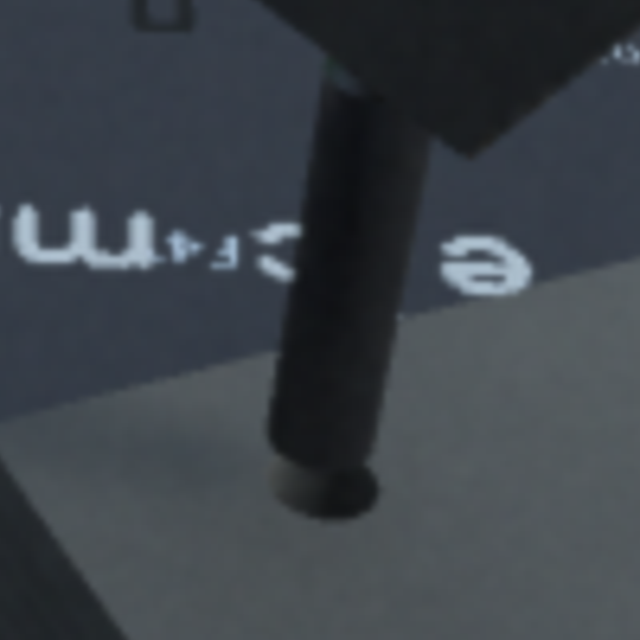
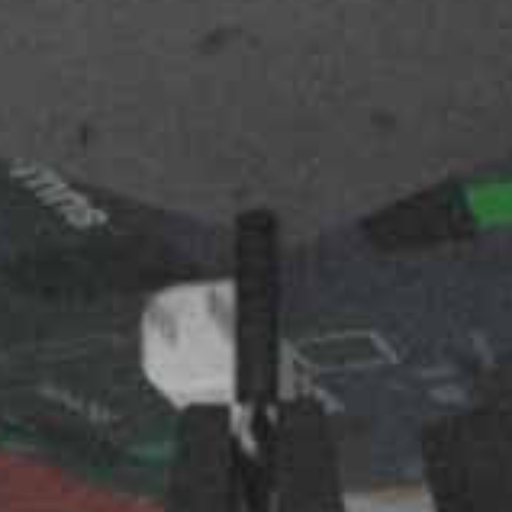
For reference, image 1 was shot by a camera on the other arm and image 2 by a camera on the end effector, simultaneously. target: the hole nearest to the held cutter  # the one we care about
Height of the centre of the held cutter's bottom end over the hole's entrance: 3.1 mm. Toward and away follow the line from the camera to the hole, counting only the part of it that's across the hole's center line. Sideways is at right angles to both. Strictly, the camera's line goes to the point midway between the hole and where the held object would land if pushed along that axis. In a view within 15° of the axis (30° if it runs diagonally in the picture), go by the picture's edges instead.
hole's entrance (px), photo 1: (322, 482)
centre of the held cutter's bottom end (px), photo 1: (318, 444)
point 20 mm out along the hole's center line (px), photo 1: (373, 245)
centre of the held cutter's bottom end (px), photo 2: (256, 215)
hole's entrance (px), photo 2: (255, 195)
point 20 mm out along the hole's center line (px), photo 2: (258, 317)
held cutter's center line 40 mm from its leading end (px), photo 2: (257, 473)
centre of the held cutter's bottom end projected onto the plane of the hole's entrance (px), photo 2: (255, 197)
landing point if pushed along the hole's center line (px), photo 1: (311, 479)

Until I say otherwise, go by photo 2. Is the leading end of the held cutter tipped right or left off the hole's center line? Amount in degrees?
right, 1.0°

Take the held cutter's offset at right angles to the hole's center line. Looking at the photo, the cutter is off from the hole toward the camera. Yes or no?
No

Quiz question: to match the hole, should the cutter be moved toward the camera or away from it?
Toward it

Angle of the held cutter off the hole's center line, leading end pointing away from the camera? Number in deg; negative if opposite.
-1.5
